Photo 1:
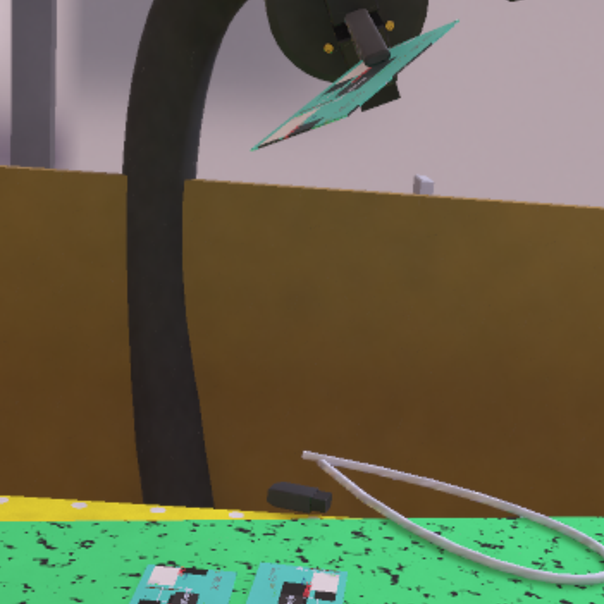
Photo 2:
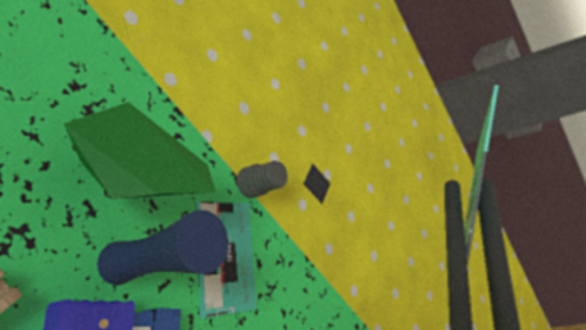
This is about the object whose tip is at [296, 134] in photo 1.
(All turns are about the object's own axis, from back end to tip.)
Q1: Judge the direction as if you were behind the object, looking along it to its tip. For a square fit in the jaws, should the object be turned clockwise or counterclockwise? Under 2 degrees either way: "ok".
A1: Counterclockwise
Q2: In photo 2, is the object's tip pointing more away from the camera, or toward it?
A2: Away
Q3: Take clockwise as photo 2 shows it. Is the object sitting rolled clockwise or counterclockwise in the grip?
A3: Clockwise
